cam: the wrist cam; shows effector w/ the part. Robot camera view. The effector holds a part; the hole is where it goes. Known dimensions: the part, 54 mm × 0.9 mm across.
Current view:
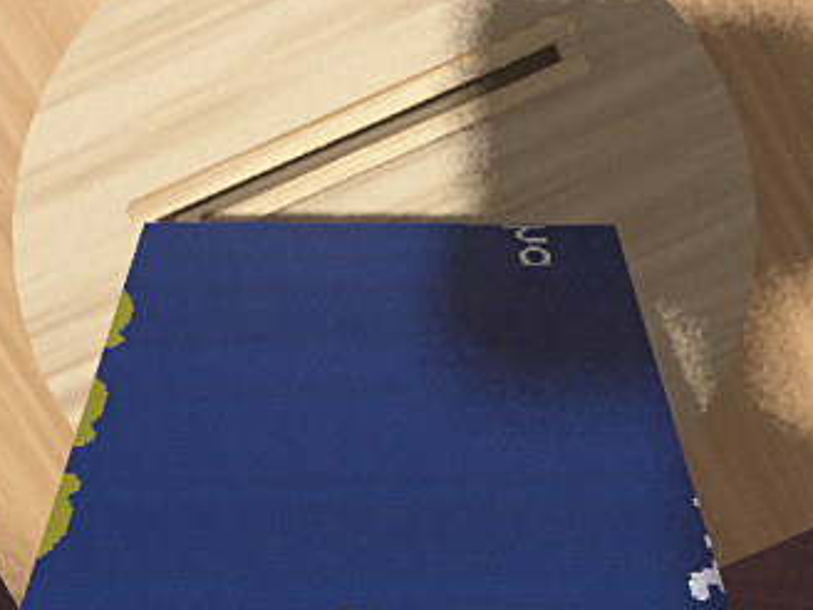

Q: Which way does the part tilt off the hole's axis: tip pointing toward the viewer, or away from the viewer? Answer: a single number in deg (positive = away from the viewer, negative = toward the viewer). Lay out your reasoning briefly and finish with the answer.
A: If it were straight, the part would be seen about 20° from end-on
It's seen about 37° from end-on
Its back end leans 37 - 20 = 17° away from the viewer, so its tip points toward the viewer
=> -17
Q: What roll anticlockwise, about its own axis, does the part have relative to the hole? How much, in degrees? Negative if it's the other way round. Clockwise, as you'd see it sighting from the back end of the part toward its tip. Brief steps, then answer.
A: Across its tip, its midline runs from (157, 223) to (602, 226)
Matched to the hole, that would run from (185, 300) to (590, 146)
So it's rolled about 26° clockwise
=> -26
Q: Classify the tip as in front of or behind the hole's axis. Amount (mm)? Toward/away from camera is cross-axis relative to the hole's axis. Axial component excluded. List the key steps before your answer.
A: Tip at (382, 225), hole at (357, 141)
Gap along the axis ≈ 14.4 mm
Pushed straight in, it lands at (384, 185)
Its miss has a component of 42.1 px away from the viewer
Scale that way ≈ 7.57 px/mm
Offset = 42.1 / 7.57 = 5.6 mm
=> Behind, 5.6 mm
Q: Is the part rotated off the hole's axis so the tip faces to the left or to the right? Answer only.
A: Left
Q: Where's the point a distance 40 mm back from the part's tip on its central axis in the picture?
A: (380, 519)
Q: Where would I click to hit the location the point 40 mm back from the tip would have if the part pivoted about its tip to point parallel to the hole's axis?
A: (374, 401)
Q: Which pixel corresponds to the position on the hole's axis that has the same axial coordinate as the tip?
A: (352, 176)
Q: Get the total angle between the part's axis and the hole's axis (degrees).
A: 17°
